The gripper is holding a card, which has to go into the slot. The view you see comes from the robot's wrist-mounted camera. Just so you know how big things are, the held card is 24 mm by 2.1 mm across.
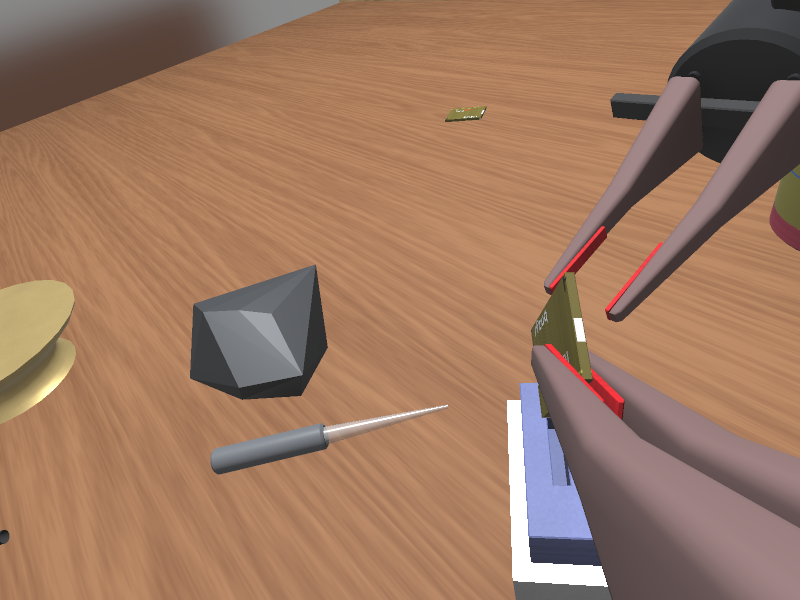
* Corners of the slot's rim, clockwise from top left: [545, 403], [560, 403], [570, 484], [553, 484]
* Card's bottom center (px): [539, 372]
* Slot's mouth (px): [557, 441]
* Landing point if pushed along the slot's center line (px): [542, 422]
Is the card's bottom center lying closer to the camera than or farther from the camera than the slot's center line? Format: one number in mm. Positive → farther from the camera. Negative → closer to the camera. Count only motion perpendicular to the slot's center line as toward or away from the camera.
+6
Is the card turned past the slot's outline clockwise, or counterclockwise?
counterclockwise
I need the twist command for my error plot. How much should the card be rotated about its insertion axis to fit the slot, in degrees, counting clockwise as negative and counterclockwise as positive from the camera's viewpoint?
-5.2°
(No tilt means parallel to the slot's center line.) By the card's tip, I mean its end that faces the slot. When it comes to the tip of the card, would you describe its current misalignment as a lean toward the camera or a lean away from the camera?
Away
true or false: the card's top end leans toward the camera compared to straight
true
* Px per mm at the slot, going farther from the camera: 3.1
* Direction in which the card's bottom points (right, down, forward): [0.00, 0.44, 0.90]
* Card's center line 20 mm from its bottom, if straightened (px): [537, 316]
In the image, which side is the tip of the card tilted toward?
Left
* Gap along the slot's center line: 22 mm
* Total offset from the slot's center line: 7 mm
